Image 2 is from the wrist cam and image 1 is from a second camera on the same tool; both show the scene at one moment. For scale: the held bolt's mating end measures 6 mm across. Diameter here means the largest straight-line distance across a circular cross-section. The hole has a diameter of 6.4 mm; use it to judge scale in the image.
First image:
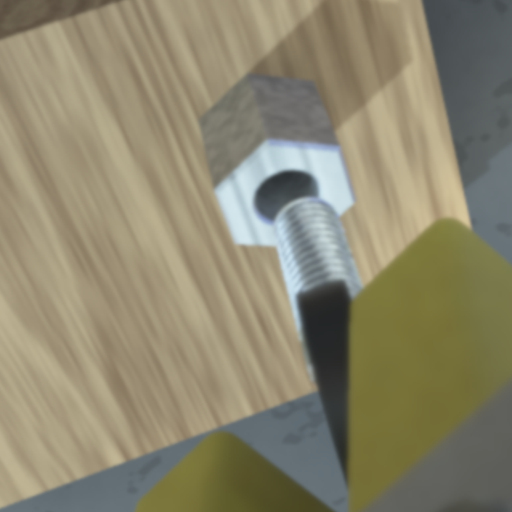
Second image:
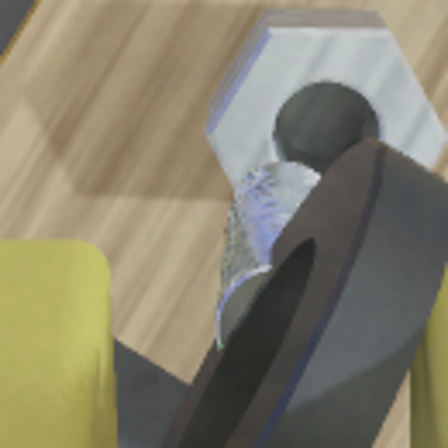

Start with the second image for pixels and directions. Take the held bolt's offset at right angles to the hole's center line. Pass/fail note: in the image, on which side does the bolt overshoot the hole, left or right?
Left

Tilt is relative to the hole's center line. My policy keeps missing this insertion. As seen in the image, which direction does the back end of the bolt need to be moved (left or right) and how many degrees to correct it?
Right, 2 degrees

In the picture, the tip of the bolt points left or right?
right

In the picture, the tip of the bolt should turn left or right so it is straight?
left

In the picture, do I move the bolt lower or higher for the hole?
Move it higher in the picture.

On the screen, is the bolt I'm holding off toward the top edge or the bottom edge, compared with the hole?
bottom

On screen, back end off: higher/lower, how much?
Lower, 5°

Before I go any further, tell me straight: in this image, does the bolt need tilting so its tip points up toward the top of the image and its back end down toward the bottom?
No
